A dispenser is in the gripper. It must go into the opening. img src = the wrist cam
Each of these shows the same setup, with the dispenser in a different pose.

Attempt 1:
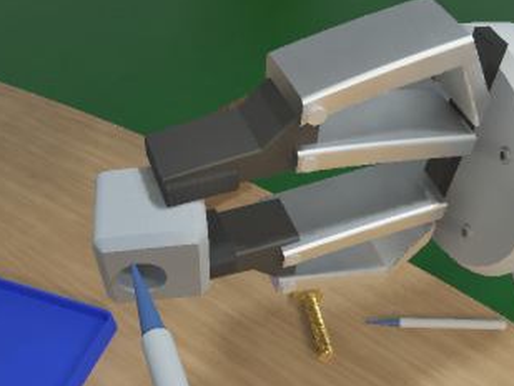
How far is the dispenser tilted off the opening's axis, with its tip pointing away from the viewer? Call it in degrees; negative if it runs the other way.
12
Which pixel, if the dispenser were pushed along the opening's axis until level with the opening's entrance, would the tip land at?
(132, 256)

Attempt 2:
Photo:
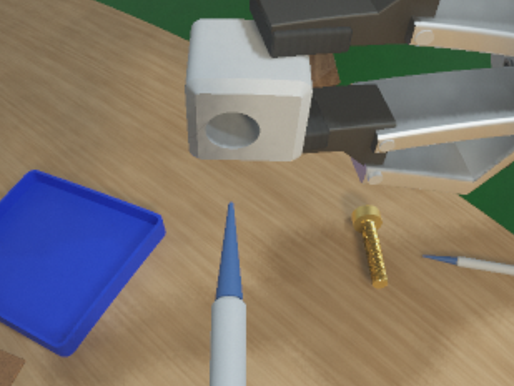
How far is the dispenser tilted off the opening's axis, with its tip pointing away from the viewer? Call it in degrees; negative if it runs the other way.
0
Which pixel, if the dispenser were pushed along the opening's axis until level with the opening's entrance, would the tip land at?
(232, 131)

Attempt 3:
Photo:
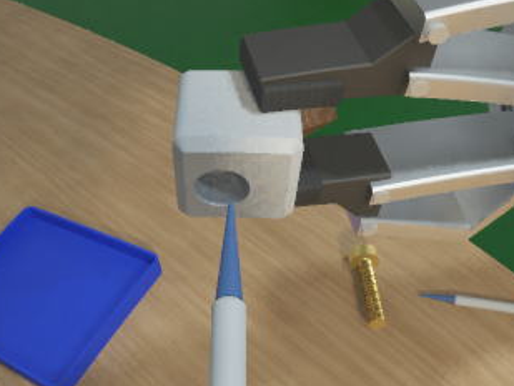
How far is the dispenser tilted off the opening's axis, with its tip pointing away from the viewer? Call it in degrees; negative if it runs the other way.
-3
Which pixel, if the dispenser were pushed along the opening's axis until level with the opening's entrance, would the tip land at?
(231, 176)

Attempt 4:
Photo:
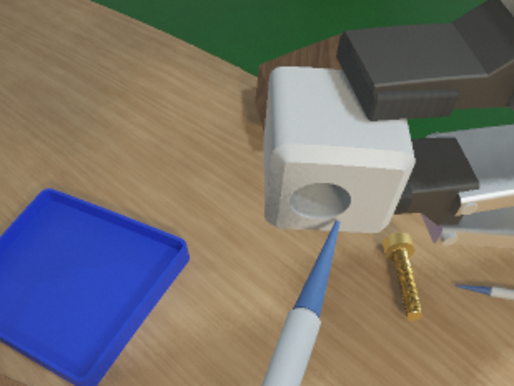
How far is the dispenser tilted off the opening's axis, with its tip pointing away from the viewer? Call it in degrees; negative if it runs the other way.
4
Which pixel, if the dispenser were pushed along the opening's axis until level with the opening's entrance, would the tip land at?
(337, 217)

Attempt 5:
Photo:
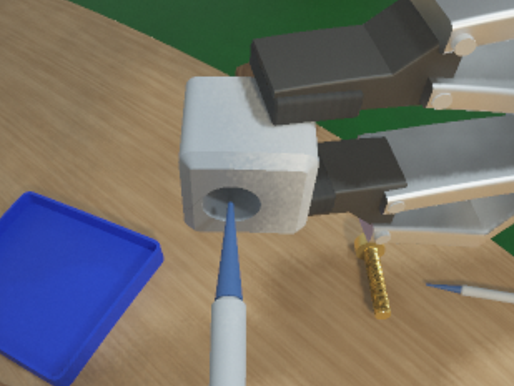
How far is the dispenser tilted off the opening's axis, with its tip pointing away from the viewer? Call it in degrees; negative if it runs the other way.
0
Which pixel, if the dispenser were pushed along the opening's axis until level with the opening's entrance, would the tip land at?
(230, 203)

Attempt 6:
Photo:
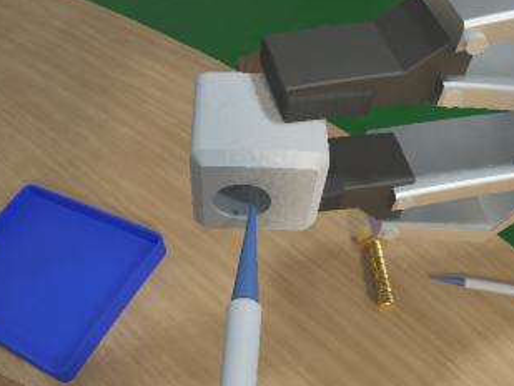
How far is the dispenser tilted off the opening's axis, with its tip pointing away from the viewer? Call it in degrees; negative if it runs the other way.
2
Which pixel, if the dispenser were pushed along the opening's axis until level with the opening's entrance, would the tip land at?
(252, 204)

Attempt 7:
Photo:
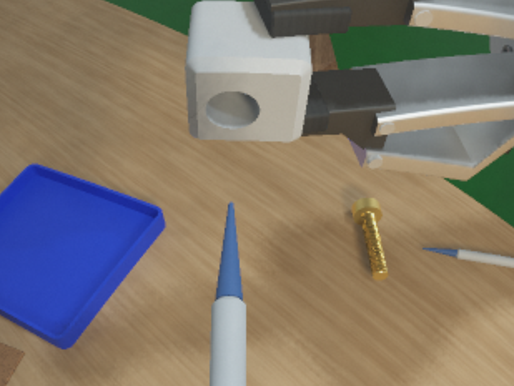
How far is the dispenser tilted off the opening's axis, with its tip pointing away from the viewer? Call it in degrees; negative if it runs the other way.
0
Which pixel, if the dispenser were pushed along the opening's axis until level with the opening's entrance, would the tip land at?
(233, 118)

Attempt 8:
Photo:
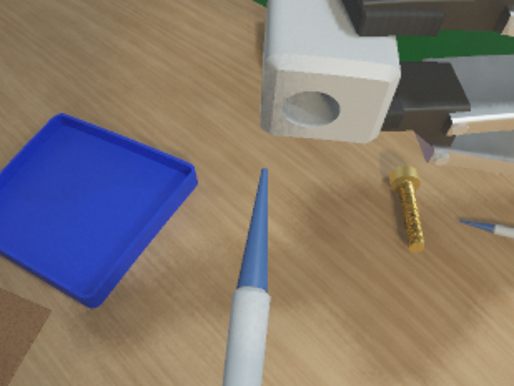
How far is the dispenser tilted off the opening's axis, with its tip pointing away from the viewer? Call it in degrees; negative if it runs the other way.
-8
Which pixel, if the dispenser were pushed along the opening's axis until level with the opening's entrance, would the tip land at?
(268, 80)
